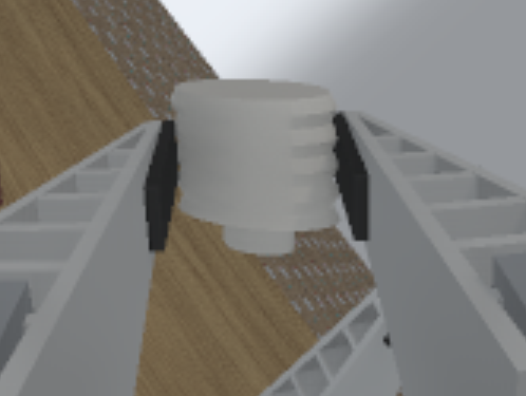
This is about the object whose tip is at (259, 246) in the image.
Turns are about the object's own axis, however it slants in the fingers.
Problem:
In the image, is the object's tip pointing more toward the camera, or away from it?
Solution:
away

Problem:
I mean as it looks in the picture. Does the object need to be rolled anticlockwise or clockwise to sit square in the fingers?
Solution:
anticlockwise
